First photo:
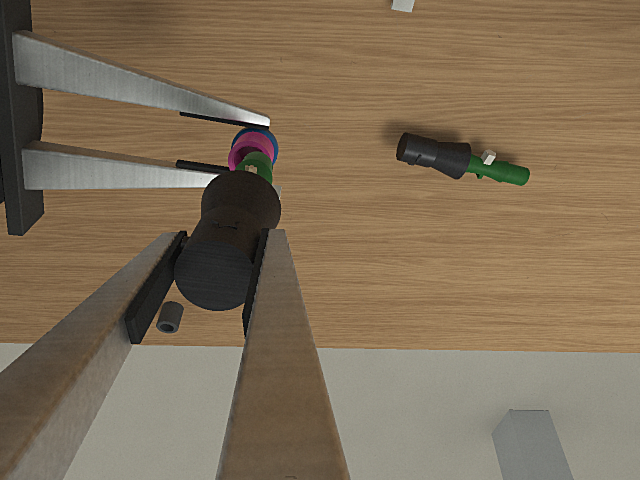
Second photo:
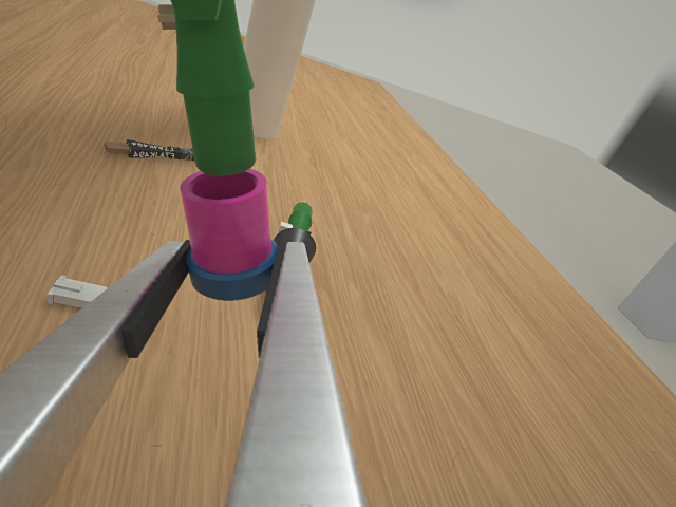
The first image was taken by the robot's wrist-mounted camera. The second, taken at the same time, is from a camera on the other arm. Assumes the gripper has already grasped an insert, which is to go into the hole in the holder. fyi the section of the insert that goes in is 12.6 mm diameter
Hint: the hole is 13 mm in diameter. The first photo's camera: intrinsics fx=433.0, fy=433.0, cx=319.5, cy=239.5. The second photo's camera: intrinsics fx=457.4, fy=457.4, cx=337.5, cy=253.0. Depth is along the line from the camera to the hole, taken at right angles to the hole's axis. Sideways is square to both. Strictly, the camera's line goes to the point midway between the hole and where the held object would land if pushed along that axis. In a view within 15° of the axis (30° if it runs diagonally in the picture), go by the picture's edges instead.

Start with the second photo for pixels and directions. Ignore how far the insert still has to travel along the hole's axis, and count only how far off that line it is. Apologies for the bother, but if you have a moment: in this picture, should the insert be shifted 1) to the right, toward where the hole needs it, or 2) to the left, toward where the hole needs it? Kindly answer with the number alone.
2
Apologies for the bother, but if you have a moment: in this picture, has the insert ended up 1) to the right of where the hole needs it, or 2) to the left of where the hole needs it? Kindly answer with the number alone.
1
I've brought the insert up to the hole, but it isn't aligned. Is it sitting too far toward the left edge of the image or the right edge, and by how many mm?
The right edge, 1.0 mm
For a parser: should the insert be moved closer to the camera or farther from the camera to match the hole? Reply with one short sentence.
It should be moved closer to the camera.
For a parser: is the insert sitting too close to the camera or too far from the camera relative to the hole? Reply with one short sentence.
It is too far from the camera.
